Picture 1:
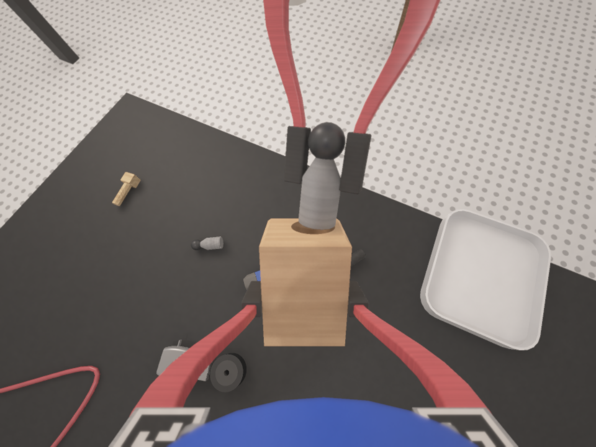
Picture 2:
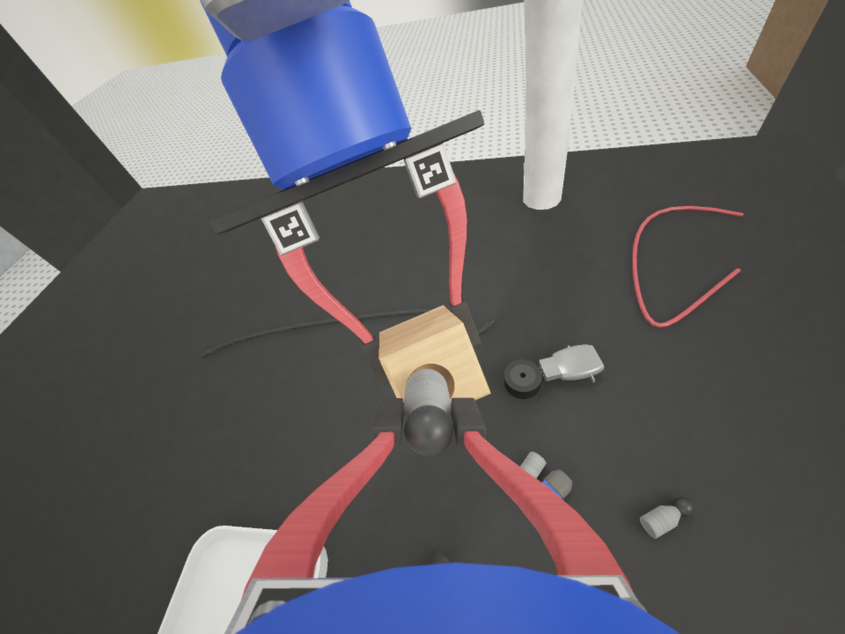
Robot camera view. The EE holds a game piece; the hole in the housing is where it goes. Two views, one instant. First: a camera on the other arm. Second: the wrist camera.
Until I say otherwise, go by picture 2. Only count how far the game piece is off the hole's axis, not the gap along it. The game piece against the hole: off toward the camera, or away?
toward the camera

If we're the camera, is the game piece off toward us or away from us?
toward us

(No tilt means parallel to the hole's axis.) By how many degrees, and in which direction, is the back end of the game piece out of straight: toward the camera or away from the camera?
2°, toward the camera

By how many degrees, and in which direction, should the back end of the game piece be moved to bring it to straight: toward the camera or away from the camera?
2°, away from the camera
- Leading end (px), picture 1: (316, 223)
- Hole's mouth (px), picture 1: (313, 226)
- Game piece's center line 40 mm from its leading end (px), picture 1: (327, 131)
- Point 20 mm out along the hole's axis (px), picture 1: (313, 184)
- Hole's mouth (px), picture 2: (430, 387)
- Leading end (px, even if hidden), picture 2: (426, 388)
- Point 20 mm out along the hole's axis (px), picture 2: (437, 407)
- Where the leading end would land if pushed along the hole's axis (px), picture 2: (425, 386)
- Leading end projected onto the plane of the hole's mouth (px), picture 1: (316, 227)

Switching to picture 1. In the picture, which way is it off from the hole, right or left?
right
